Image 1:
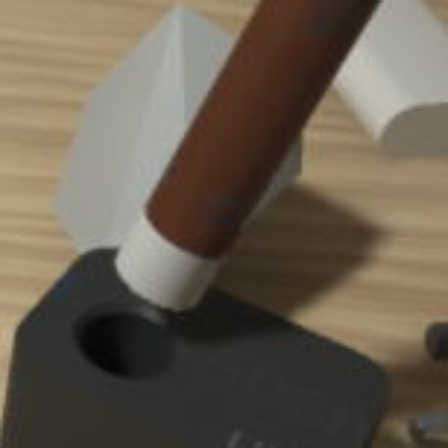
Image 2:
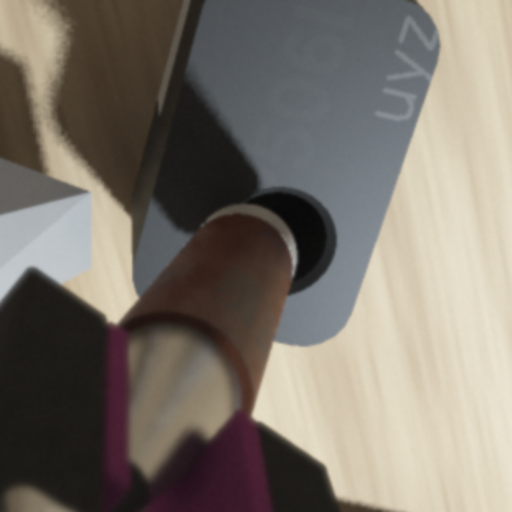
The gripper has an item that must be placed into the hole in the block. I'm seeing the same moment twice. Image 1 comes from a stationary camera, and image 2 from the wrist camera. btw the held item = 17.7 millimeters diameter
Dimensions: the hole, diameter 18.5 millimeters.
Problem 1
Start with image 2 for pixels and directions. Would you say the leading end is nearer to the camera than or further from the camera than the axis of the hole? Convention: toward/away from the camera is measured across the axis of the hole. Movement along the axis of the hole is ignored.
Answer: nearer
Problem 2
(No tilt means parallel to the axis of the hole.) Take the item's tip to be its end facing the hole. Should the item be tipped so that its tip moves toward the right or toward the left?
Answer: Its tip should move toward the left.
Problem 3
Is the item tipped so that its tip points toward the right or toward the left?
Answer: Its tip points toward the right.
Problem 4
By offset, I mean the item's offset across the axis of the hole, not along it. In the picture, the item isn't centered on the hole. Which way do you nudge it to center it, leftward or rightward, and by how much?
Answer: Rightward, 5.8 mm
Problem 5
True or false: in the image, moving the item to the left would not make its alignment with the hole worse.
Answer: False
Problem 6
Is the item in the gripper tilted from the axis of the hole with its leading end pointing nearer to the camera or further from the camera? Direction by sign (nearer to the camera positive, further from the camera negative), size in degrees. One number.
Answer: -17
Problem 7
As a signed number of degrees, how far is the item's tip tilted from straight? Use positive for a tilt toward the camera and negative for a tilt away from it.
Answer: -17°
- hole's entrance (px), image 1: [129, 338]
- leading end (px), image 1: [155, 281]
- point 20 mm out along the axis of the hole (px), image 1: [146, 259]
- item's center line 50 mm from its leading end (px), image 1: [283, 63]
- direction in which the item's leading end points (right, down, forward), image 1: [-0.40, 0.75, 0.52]
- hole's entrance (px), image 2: [276, 242]
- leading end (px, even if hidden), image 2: [245, 254]
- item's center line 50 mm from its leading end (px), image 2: [213, 311]
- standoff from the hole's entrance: 0.0099 m
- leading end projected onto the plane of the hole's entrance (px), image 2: [240, 232]
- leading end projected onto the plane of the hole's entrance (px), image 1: [147, 320]
